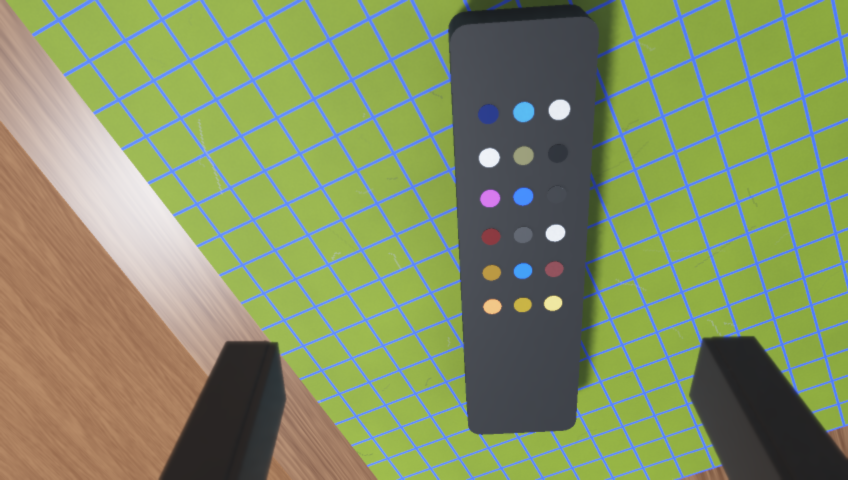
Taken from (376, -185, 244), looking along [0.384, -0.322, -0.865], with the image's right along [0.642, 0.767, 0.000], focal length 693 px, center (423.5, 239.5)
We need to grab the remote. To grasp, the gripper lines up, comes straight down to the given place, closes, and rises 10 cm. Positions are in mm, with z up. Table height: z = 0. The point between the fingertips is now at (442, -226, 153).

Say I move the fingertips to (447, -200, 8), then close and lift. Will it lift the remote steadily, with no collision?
Yes

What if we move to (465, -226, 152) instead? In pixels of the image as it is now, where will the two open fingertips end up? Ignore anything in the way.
(374, 438) and (753, 435)

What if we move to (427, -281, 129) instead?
(73, 377) and (396, 374)
